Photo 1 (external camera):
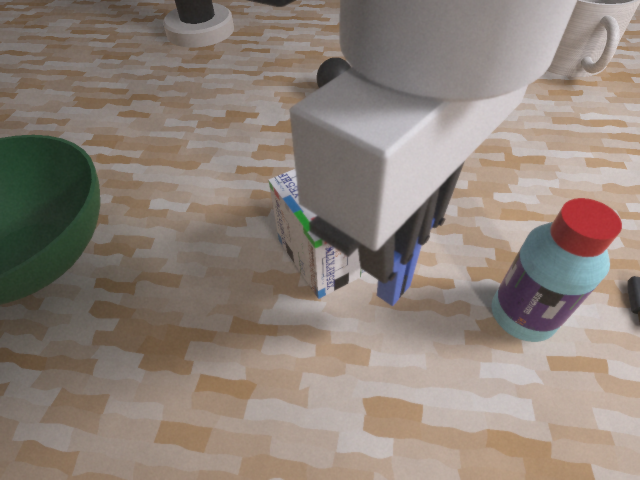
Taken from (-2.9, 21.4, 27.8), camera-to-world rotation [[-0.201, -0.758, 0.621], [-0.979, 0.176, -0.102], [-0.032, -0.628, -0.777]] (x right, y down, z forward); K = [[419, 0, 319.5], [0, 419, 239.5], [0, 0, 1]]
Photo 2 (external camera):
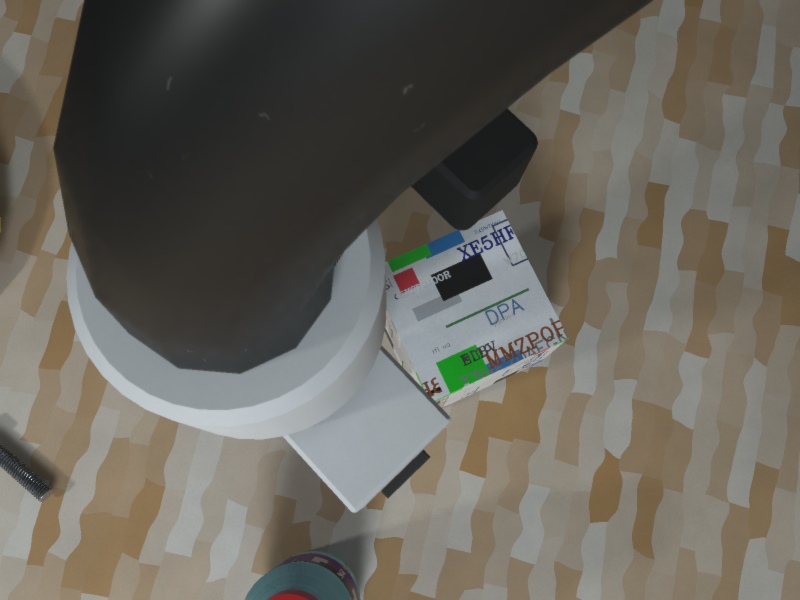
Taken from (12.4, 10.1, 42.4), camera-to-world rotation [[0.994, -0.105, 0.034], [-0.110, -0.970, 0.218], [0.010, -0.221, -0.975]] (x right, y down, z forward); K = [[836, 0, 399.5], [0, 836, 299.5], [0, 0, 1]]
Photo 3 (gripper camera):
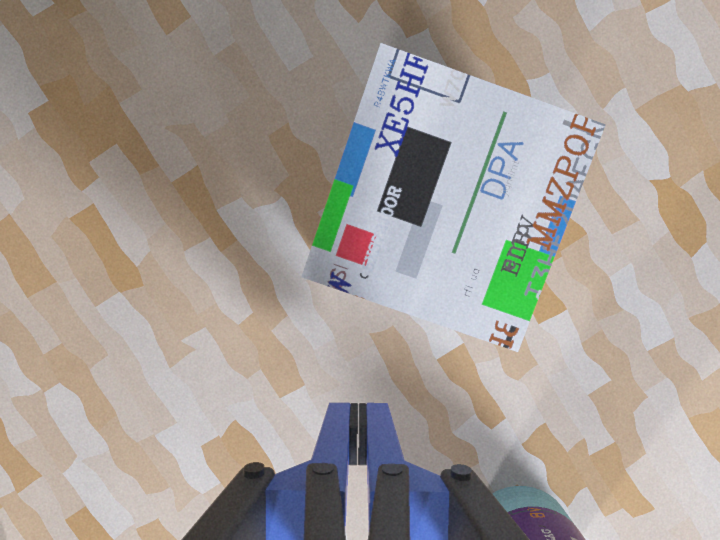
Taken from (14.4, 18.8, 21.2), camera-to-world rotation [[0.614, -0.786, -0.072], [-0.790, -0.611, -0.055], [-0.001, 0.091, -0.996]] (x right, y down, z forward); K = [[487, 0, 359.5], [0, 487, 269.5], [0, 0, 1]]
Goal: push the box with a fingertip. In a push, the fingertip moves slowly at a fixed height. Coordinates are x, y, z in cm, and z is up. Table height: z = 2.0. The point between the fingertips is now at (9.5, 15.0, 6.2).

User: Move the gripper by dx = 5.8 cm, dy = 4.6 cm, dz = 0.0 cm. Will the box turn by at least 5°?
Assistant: Yes

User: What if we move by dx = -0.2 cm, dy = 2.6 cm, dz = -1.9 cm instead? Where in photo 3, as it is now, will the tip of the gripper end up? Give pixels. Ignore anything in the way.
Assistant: (296, 360)

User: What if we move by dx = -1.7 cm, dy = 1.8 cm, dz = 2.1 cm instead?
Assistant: (269, 457)

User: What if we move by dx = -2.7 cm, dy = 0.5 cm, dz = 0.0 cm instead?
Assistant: (295, 475)
